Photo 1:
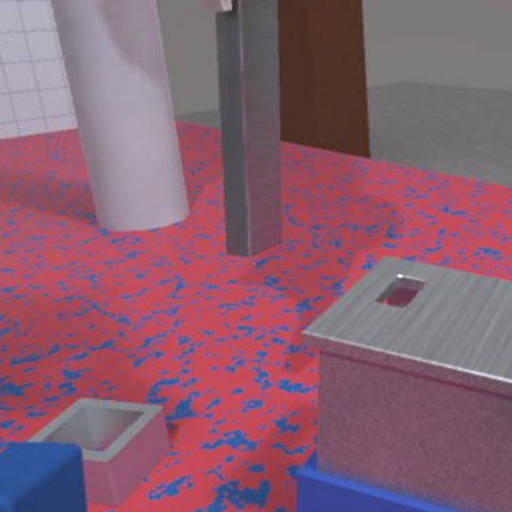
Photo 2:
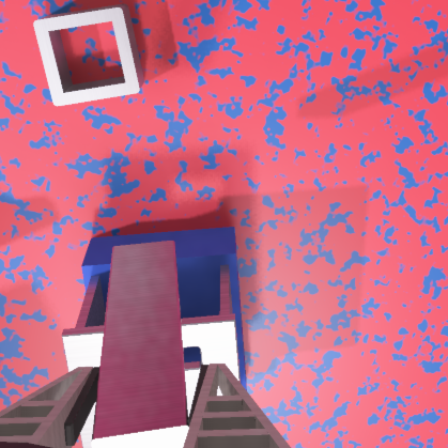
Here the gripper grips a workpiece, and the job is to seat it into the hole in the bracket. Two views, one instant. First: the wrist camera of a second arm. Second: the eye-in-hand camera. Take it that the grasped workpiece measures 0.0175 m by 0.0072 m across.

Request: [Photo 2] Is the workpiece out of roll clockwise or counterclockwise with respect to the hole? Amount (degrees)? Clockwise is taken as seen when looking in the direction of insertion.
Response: 1.2° clockwise

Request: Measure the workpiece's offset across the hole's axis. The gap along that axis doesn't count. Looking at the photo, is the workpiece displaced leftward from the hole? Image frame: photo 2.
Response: Yes

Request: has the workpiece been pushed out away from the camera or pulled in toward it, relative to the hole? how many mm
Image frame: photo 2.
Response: pulled in toward the camera, 39.3 mm

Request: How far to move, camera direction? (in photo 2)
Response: 39.3 mm away from the camera.

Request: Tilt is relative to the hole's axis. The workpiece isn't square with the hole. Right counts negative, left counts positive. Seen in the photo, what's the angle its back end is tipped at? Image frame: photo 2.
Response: -4.5°

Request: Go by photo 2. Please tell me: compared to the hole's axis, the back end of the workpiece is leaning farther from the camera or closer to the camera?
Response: closer

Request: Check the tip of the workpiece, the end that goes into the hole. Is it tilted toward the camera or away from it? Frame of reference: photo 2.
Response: Away from it

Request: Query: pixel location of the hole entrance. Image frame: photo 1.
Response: [401, 290]

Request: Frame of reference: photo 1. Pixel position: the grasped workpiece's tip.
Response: [255, 248]

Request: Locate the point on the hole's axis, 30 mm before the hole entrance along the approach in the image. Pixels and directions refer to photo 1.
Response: [409, 178]

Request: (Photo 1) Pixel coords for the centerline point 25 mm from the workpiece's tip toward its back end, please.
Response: [252, 153]

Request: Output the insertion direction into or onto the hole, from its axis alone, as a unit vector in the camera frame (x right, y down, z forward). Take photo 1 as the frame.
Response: [-0.08, 0.89, 0.44]

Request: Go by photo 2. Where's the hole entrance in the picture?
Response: [171, 360]

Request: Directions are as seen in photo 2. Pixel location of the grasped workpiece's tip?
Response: [144, 254]

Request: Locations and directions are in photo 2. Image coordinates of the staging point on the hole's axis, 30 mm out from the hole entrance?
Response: [164, 428]

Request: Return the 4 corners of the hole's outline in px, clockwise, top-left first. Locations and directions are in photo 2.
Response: [139, 352], [199, 346], [202, 368], [142, 374]

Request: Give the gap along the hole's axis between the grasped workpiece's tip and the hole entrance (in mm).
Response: 4.6

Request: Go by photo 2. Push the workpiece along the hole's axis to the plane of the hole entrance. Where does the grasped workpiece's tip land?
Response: [146, 246]

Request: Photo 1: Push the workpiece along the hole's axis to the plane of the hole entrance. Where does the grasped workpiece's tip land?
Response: [255, 264]

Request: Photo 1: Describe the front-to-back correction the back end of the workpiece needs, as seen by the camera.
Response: Leaning toward the camera

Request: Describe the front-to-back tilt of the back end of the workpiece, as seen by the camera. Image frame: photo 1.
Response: Leaning away from the camera
